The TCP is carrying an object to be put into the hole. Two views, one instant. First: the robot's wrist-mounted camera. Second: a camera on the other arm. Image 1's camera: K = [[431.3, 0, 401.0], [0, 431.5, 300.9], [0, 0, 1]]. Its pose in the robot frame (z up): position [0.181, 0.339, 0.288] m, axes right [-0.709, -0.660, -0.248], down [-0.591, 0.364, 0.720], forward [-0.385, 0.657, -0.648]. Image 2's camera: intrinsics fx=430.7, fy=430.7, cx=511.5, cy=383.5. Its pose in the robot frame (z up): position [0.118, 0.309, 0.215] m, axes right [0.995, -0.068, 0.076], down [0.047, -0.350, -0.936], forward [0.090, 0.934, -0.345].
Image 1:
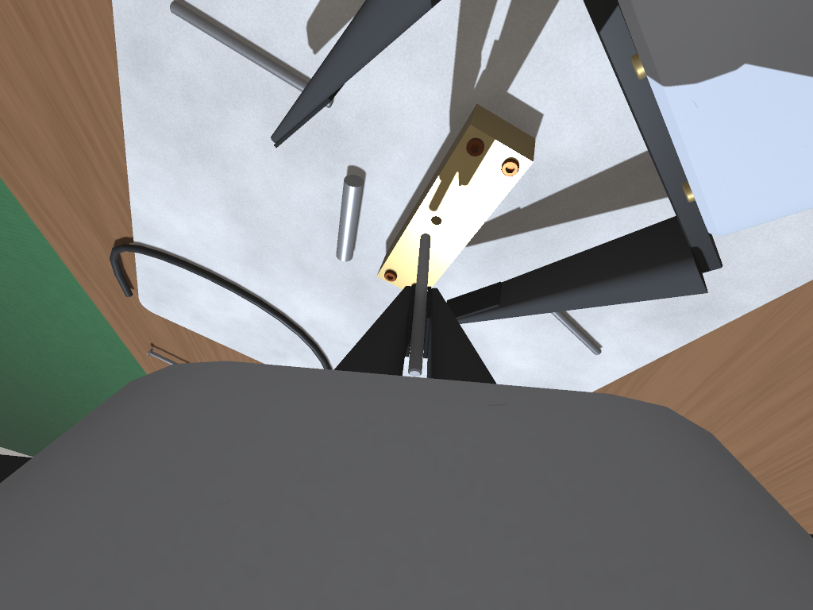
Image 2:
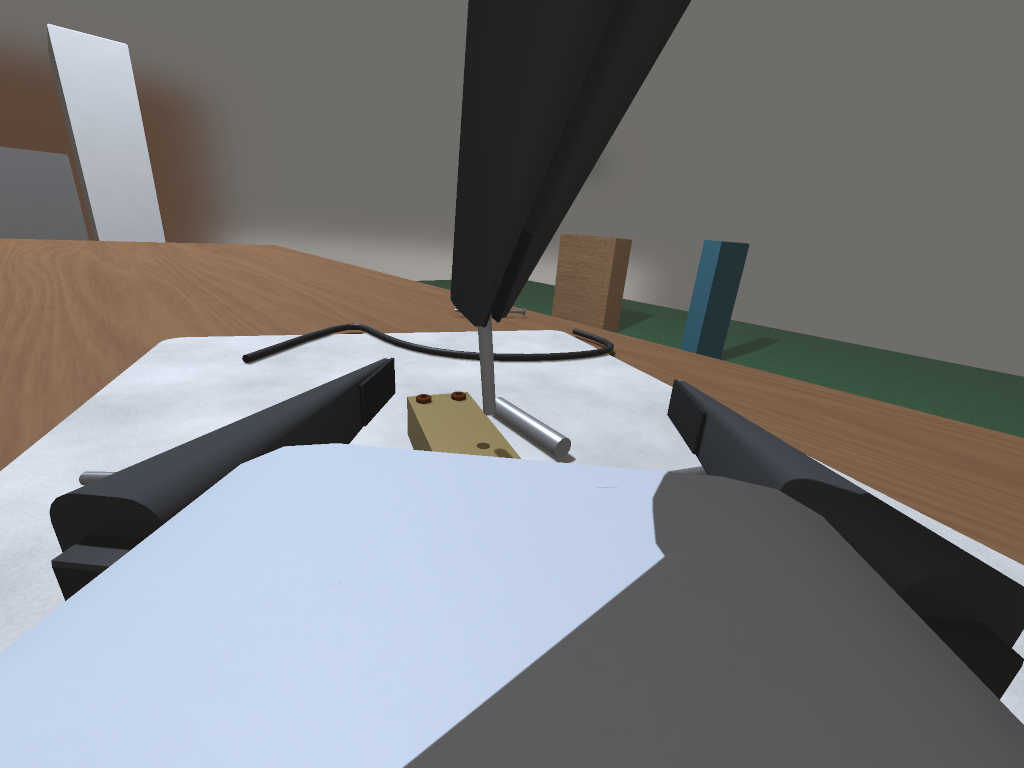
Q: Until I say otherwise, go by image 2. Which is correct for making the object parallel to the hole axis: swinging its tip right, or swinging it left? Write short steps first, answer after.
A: Tip at [489, 413]
20 mm back along its center line: [486, 355]
If it were straight, that would be at [493, 352]
The difference has a component of 7.0 px left
At about 3.36 px/mm, that's 7.0 / 3.36 = 2.1 mm
Its back end leans asin(2.1 / 20) = 6° that way, so its tip points right
=> Left
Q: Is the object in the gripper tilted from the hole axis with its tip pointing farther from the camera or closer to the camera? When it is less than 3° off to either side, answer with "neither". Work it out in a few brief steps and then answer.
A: If it were straight, the object would be seen about 66° from end-on
It's seen about 59° from end-on
Its back end leans 66 - 59 = 7° closer to the camera, so its tip points farther from the camera
=> Farther
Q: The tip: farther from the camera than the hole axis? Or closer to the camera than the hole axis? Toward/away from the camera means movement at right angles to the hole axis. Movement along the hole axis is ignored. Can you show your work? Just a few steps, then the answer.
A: Image 2: tip at [489, 413], hole at [483, 445]
Image 1: tip at [425, 236], hole at [436, 220]
Let g be the gap along the axis, d the offset away from image 2's camera, and s the offset to the right in image 2
s ≈ 1.4 mm
In image 2 it looks 10.4 mm out along the axis: 0.88 g + 0.48 d = 10.4
In image 1 it looks -2.0 mm across the axis (right is positive): -0.56 d - 0.83 s = -2.0
Solving: g = 11.0 mm, d = 1.5 mm
=> Farther
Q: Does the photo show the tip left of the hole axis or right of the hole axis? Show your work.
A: Tip at [489, 413], hole at [483, 445]
Gap along the axis ≈ 11.0 mm
Pushed straight in, it lands at [487, 443]
Its miss has a component of 4.4 px right
Scale that way ≈ 3.09 px/mm
Offset = 4.4 / 3.09 = 1.4 mm
=> Right
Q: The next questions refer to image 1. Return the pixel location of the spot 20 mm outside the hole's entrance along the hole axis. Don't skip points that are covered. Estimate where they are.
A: [425, 252]
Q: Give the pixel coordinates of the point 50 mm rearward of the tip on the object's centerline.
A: [417, 337]
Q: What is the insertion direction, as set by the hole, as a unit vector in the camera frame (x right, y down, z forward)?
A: [0.25, -0.72, 0.65]
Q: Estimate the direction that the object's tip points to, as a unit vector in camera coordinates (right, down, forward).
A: [0.09, -0.73, 0.68]
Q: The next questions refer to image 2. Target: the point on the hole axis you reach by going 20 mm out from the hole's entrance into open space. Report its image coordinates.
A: [486, 388]
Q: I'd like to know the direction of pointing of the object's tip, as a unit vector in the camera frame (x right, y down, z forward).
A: [0.03, 0.89, 0.46]
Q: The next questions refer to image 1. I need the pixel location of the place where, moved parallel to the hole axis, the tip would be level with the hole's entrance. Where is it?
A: [431, 219]
